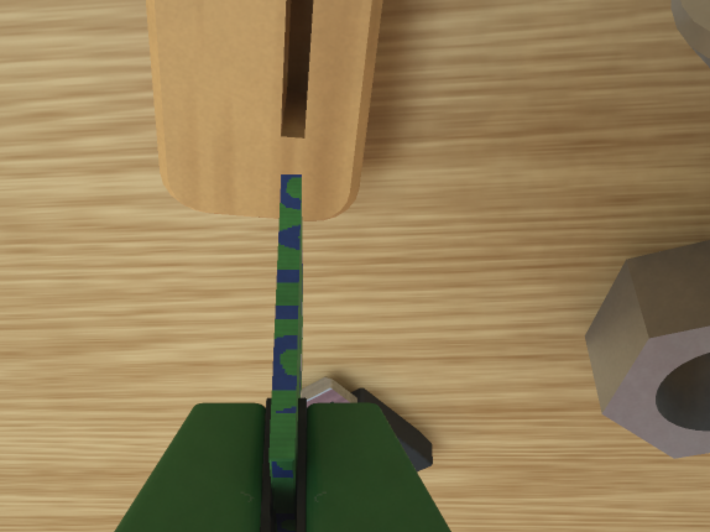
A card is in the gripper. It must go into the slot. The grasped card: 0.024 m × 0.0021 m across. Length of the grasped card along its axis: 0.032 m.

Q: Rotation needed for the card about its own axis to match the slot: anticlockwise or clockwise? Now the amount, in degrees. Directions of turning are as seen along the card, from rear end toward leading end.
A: 3 deg clockwise
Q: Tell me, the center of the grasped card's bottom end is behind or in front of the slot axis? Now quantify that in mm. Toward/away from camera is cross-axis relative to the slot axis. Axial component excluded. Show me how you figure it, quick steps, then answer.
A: Leading end at [293, 246], slot at [296, 62]
Gap along the axis ≈ 36.5 mm
Pushed straight in, it lands at [311, 75]
Its miss has a component of 11.0 px away from the viewer
Scale that way ≈ 6.19 px/mm
Offset = 11.0 / 6.19 = 1.8 mm
Final answer: 1.8 mm behind
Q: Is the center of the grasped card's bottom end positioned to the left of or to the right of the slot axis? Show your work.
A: Leading end at [293, 246], slot at [296, 62]
Gap along the axis ≈ 36.5 mm
Pushed straight in, it lands at [311, 75]
Its miss has a component of 16.7 px to the right
Scale that way ≈ 7.01 px/mm
Offset = 16.7 / 7.01 = 2.4 mm
Final answer: right
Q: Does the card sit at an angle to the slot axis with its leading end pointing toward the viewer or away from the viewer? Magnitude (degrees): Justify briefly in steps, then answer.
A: If it were straight, the card would be seen about 42° from end-on
It's seen about 51° from end-on
Its rear end leans 51 - 42 = 9° away from the viewer, so its leading end points toward the viewer
Final answer: 9 deg toward
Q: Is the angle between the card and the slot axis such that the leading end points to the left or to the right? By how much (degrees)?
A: 4 deg left
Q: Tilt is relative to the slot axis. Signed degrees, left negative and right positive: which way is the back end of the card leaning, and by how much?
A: +4°
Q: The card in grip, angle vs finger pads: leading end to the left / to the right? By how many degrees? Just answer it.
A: 1 deg right
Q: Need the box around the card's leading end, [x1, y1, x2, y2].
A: [281, 172, 303, 307]
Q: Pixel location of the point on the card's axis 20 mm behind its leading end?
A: [288, 401]
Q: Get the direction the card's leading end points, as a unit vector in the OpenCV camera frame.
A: [0.01, -0.81, 0.59]
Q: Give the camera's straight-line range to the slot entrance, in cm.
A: 12.7 cm
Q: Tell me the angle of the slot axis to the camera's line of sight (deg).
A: 31
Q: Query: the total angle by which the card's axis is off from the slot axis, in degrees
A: 9
